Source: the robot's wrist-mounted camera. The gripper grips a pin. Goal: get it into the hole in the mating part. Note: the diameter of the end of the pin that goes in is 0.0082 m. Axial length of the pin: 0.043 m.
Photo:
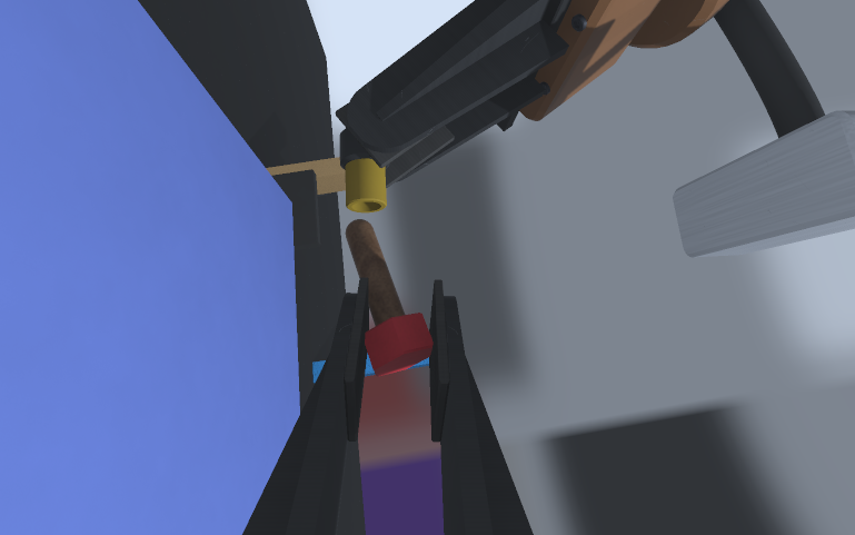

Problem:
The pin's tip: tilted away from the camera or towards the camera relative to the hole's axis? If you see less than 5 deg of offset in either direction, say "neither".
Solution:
Away
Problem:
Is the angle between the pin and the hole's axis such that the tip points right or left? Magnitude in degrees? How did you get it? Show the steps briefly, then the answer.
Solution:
Tip at (355, 221)
30 mm back along its center line: (388, 315)
If it were straight, that would be at (358, 327)
The difference has a component of 29.9 px right
At about 3.8 px/mm, that's 29.9 / 3.8 = 7.9 mm
Its tail end leans asin(7.9 / 30) = 15° that way, so its tip points left
Final answer: Left, 15 deg
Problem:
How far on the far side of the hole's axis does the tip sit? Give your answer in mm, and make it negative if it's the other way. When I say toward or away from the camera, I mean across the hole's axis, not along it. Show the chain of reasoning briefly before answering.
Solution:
Tip at (355, 221), hole at (366, 206)
Gap along the axis ≈ 4.4 mm
Pushed straight in, it lands at (355, 207)
Its miss has a component of 0.7 px away from the camera
Scale that way ≈ 1.14 px/mm
Offset = 0.7 / 1.14 = 0.6 mm
Final answer: 0.6
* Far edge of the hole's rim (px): (366, 211)
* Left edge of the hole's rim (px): (351, 207)
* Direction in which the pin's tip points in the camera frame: [-0.37, -0.81, 0.45]
